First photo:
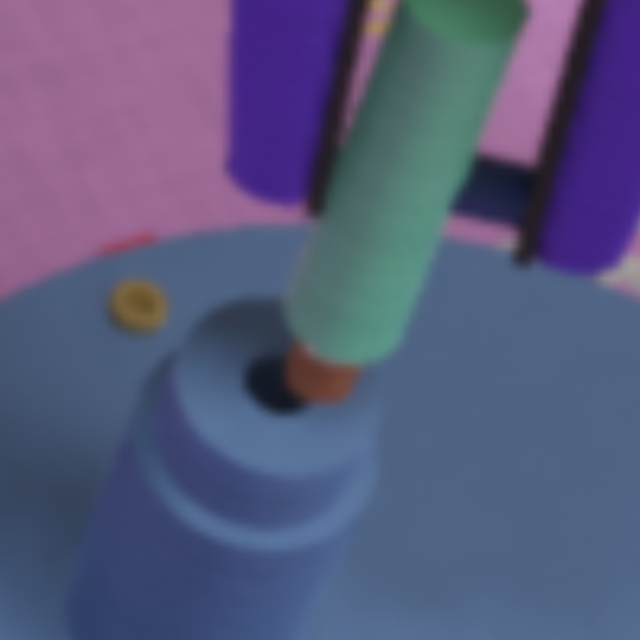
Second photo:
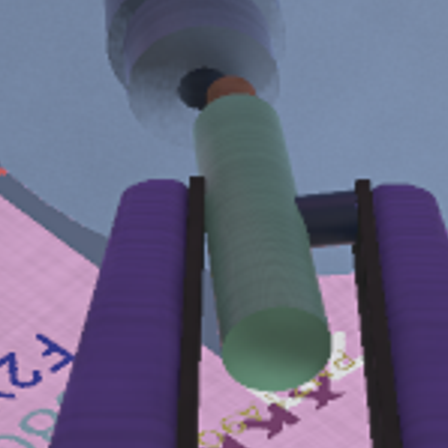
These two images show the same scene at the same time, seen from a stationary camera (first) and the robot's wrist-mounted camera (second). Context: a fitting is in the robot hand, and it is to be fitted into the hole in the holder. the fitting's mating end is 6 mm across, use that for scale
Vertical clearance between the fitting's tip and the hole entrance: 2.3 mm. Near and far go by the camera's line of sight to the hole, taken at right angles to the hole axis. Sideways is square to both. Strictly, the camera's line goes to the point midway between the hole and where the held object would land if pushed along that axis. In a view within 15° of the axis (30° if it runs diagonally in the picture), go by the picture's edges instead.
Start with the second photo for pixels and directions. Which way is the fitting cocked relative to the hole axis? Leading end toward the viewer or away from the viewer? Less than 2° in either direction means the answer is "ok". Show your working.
Leading end at [230, 96]
30 mm back along its center line: [257, 242]
If it were straight, that would be at [260, 271]
The difference has a component of 27.2 px toward the viewer
At about 6.96 px/mm, that's 27.2 / 6.96 = 3.9 mm
Its back end leans asin(3.9 / 30) = 7° that way, so its leading end points away from the viewer
So: Away
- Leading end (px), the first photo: [318, 378]
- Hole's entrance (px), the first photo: [278, 385]
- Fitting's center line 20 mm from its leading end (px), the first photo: [377, 226]
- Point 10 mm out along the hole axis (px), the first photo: [305, 323]
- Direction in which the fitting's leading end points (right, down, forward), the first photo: [-0.14, 0.68, 0.72]
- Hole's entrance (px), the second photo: [204, 89]
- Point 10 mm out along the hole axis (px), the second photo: [211, 141]
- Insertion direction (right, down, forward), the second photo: [-0.15, -0.67, 0.72]
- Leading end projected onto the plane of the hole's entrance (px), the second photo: [228, 85]
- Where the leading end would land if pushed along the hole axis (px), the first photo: [312, 392]
